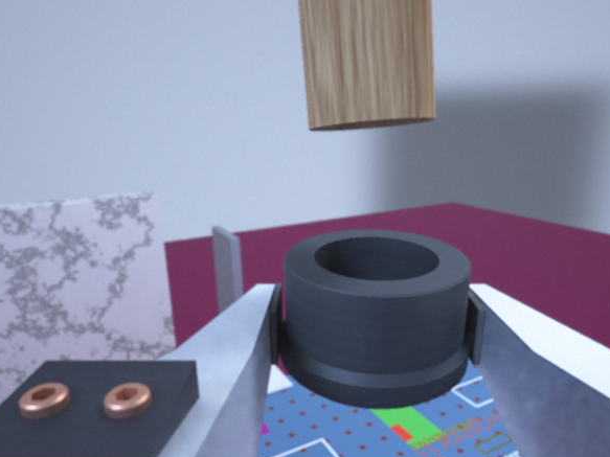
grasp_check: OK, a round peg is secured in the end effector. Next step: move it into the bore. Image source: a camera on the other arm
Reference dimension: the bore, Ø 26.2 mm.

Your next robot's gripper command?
Tilt the round peg's back end 5.5 degrees right and 8.1 degrees toward the camera, pivoting on its tip. Move the round peg 1.9 mm right and 7.2 mm toward the camera. Then slide it straight in.
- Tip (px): [371, 124]
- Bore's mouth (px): [375, 256]
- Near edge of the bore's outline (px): [375, 280]
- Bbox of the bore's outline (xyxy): [314, 237, 439, 280]
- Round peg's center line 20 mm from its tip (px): [365, 21]
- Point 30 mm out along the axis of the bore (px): [382, 107]
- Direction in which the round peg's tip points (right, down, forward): [0.08, 0.98, 0.19]
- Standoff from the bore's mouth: 26.2 mm
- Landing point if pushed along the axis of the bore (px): [367, 244]
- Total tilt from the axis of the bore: 9.8 degrees
